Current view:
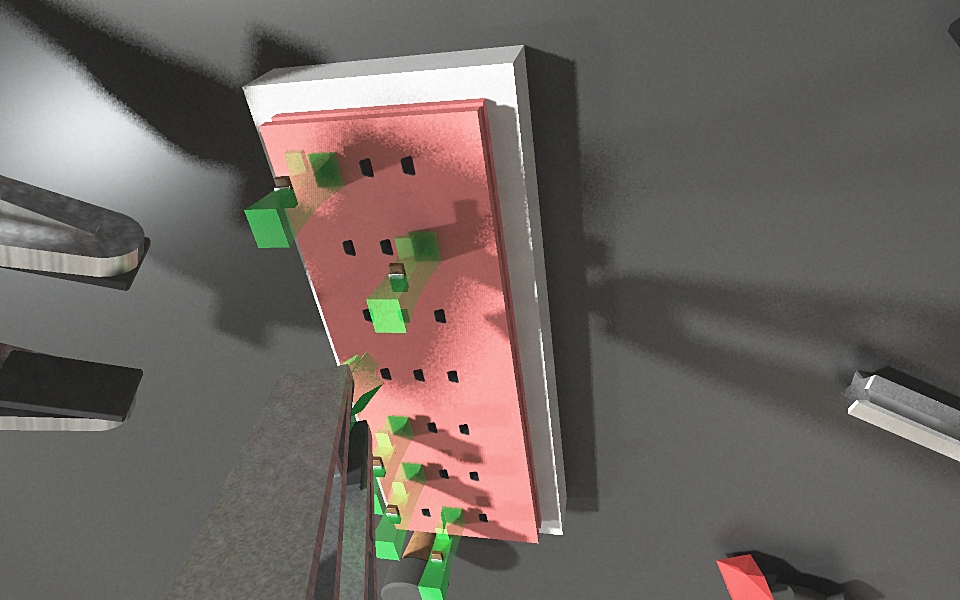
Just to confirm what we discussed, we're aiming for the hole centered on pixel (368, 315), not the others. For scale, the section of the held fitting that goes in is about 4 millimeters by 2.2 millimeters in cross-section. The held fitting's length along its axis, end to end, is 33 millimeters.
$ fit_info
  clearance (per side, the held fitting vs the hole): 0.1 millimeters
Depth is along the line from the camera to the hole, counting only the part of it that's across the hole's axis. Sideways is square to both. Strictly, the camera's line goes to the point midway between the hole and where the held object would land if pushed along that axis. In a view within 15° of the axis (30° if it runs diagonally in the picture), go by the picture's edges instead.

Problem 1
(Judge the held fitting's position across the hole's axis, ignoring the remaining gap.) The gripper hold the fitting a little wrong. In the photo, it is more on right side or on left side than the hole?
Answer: Right side
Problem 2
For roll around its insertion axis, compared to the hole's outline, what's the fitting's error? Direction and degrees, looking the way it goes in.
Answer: Counterclockwise 31°
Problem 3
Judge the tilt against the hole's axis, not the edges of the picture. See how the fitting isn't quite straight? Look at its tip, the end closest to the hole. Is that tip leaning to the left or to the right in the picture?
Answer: Right
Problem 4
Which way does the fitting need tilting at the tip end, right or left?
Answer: Left
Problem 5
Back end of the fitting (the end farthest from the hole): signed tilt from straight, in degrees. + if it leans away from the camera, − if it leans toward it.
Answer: -5°
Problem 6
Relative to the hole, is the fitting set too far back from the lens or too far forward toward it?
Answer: Too far forward toward the lens, 14.1 mm.
